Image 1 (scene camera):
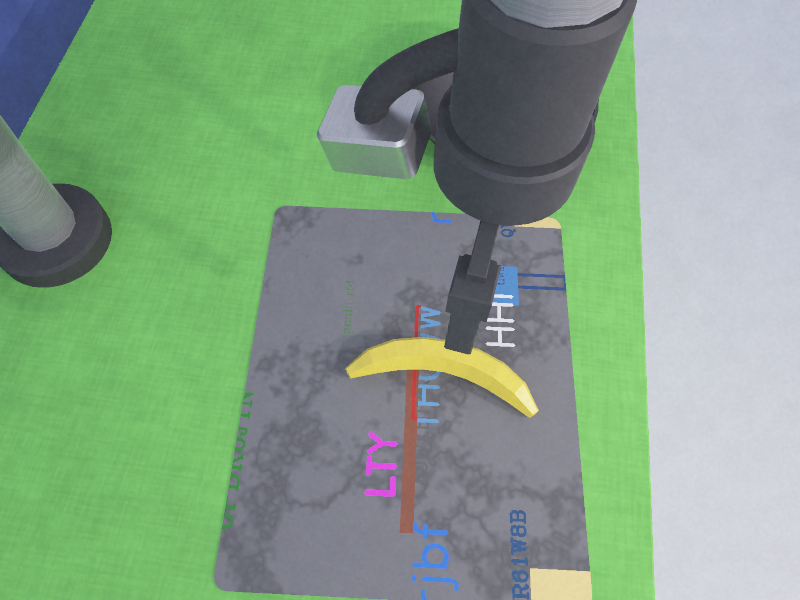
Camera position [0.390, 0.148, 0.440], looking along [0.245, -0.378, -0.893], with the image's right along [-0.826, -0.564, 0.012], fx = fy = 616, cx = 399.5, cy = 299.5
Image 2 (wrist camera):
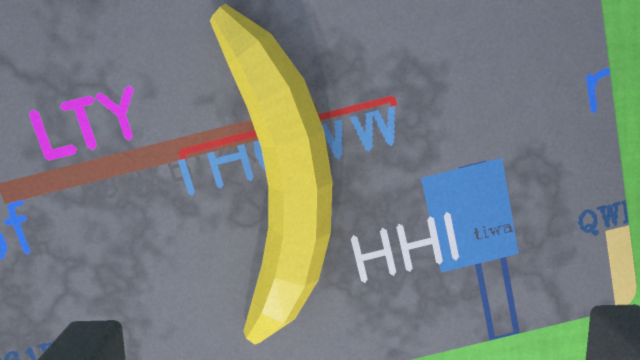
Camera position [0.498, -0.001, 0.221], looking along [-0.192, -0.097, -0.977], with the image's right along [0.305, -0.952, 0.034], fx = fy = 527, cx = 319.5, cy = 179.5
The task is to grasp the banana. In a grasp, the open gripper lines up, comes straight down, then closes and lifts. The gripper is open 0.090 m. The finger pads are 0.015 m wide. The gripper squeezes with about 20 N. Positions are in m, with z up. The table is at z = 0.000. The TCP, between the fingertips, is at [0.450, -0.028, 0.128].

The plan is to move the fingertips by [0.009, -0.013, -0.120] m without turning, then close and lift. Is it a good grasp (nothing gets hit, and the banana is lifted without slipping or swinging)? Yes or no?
Yes

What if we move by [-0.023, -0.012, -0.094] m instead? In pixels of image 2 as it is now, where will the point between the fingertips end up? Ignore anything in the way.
[343, 280]

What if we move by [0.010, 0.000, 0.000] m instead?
[375, 304]

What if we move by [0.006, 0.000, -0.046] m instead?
[348, 242]

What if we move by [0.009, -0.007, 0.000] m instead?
[410, 316]
